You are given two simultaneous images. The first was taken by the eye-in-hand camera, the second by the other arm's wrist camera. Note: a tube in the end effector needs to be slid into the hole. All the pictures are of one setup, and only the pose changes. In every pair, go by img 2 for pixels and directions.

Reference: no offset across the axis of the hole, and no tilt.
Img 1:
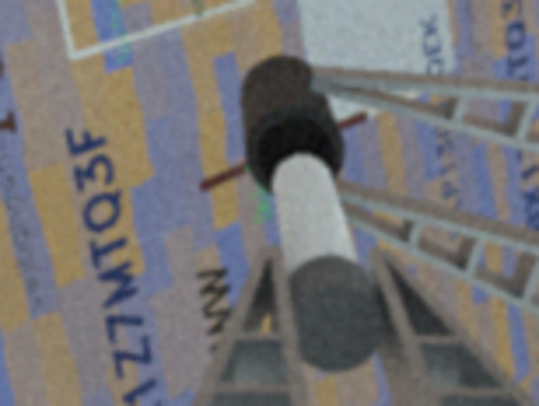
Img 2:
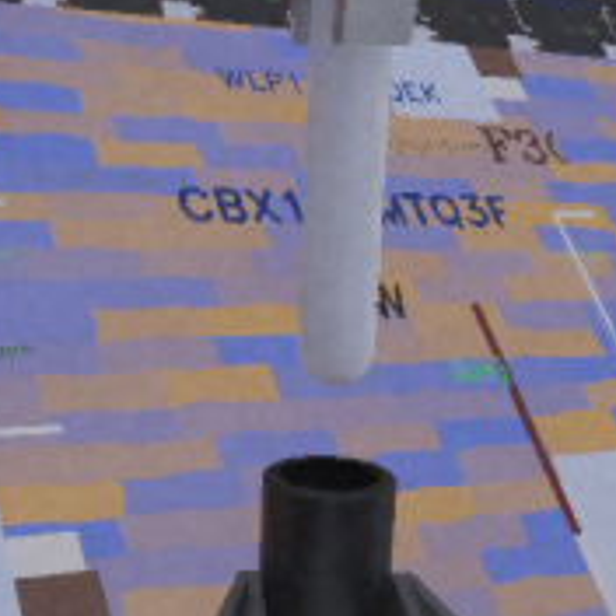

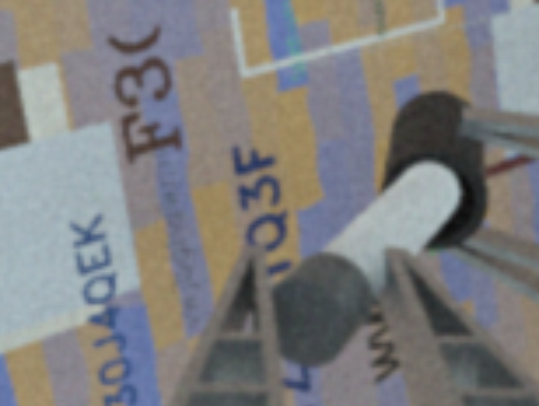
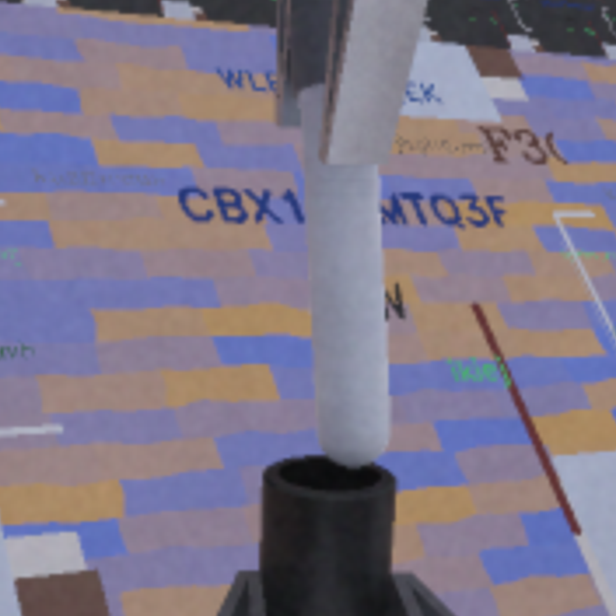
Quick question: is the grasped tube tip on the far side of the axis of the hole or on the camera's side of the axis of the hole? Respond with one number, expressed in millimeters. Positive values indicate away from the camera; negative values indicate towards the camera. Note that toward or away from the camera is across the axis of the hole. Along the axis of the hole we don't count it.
0.9

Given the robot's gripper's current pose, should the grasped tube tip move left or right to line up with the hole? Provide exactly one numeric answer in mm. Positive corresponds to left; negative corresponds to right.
3.0

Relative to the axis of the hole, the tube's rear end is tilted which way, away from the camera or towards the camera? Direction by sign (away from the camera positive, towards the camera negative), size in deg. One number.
14
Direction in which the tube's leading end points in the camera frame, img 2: [0.06, 1.00, 0.05]

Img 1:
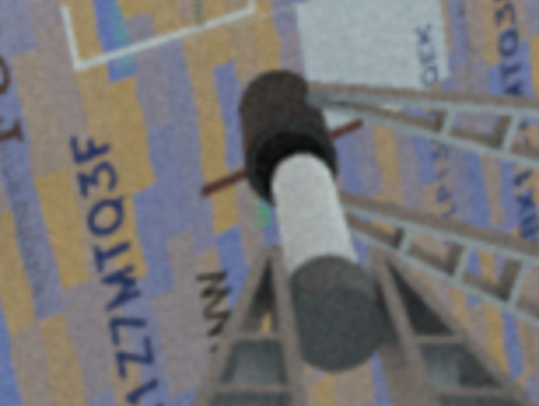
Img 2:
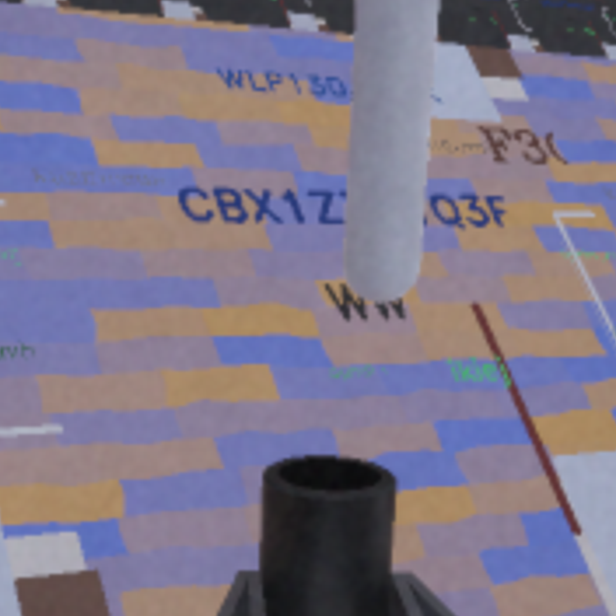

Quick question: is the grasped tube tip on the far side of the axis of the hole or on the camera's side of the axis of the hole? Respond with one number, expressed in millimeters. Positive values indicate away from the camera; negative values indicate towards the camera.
2.1

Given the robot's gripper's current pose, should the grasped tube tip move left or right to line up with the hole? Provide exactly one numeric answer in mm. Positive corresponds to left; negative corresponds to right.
4.7

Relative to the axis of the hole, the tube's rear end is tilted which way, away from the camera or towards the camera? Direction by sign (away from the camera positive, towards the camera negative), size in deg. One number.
0
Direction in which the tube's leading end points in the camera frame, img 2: [-0.01, 0.95, 0.30]

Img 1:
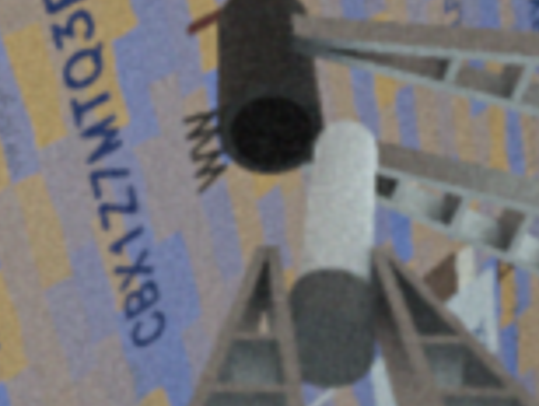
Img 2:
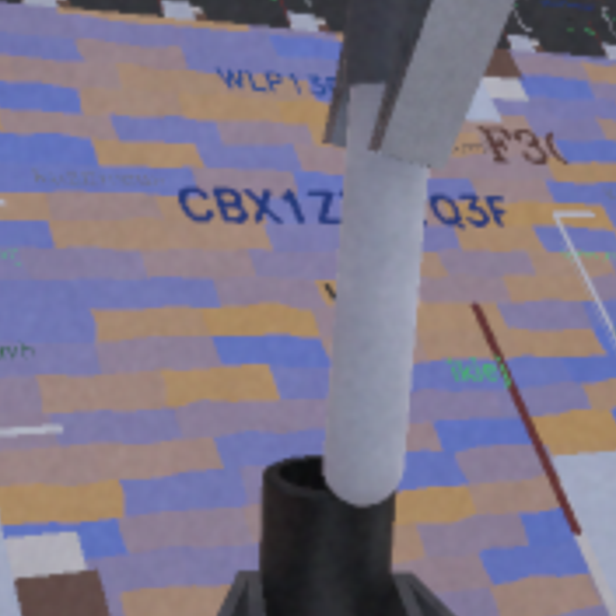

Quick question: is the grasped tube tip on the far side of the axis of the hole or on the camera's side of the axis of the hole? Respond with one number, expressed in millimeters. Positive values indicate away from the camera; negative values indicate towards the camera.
-10.7

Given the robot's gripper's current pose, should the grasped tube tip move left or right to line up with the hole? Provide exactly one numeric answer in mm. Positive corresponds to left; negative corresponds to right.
3.7

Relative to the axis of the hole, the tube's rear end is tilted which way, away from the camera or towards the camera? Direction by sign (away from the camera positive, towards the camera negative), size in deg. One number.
9
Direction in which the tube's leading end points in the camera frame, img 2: [-0.06, 0.99, 0.15]
